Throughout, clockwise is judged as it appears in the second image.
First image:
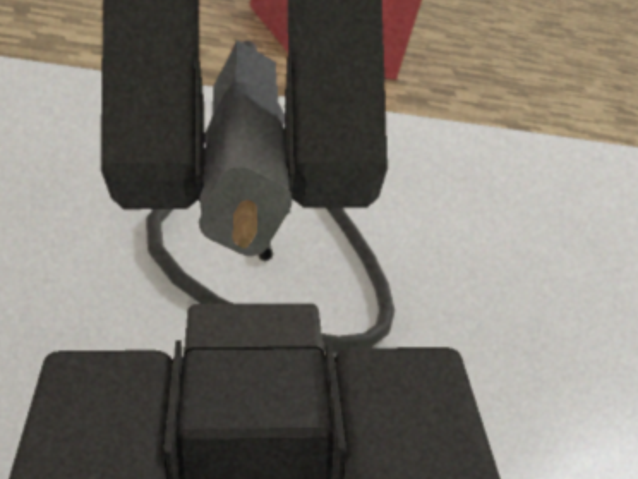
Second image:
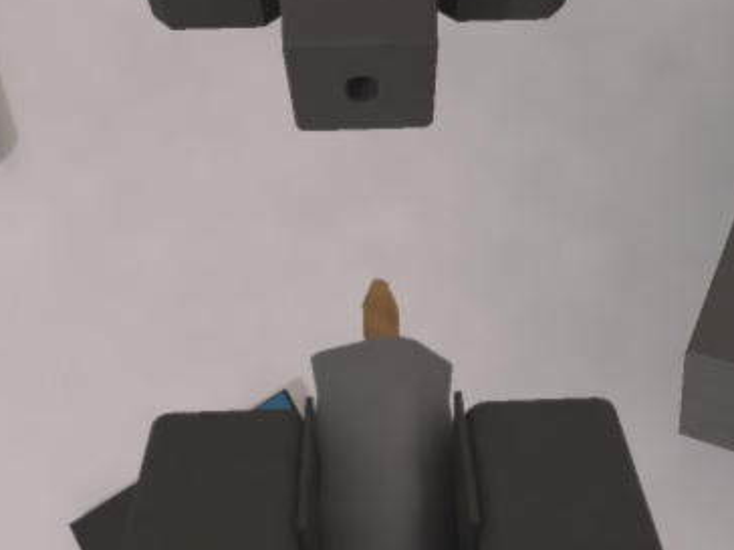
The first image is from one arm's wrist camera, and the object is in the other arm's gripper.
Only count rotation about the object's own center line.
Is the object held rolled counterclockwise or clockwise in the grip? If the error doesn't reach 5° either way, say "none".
Counterclockwise
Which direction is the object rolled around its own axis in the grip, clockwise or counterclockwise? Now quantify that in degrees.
Counterclockwise, 29°
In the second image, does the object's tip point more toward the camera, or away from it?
Away
